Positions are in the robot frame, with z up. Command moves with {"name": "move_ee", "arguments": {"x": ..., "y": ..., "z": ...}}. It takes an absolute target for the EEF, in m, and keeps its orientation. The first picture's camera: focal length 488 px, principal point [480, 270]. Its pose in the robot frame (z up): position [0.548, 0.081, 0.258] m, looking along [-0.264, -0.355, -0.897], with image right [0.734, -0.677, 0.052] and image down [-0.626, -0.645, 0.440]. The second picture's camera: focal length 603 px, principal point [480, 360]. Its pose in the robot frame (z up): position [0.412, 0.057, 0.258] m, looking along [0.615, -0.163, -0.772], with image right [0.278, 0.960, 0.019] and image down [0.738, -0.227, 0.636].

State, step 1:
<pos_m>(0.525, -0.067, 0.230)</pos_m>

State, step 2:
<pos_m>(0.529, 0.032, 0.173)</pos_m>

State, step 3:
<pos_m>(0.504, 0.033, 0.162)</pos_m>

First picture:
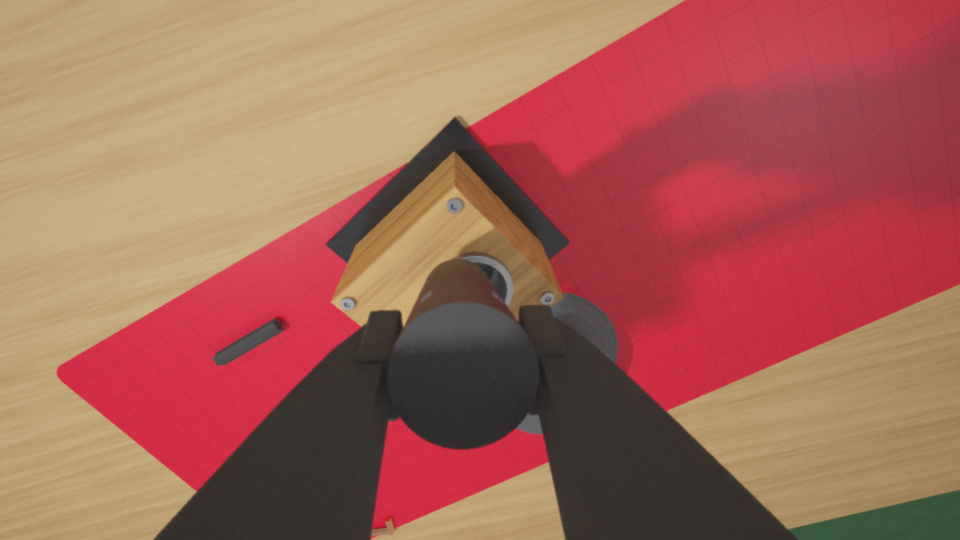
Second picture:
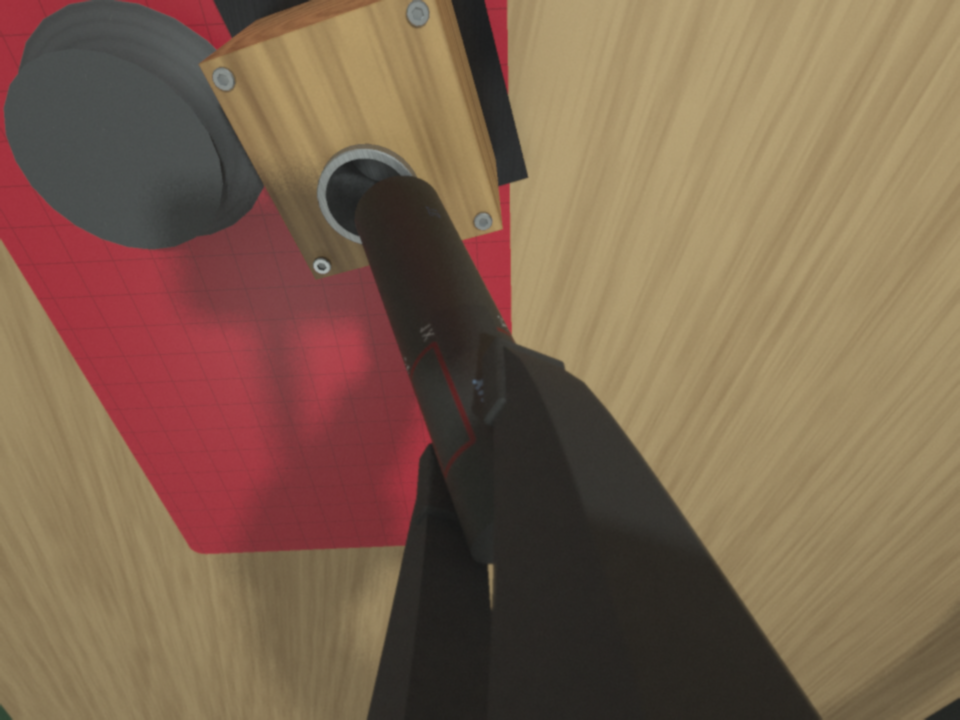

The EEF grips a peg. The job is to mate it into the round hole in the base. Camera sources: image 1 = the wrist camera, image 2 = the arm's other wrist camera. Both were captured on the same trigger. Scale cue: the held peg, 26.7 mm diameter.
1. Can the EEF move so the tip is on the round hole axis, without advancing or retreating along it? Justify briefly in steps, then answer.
Now at (0.504, 0.033, 0.162)
Move by (0.000, -0.012, 0.000)
x: 0.504 + 0.000 = 0.504
y: 0.033 - 0.012 = 0.021
z: 0.162 + 0.000 = 0.162
Answer: {"name": "move_ee", "arguments": {"x": 0.504, "y": 0.021, "z": 0.162}}
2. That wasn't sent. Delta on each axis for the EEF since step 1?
(-0.021, 0.100, -0.068)
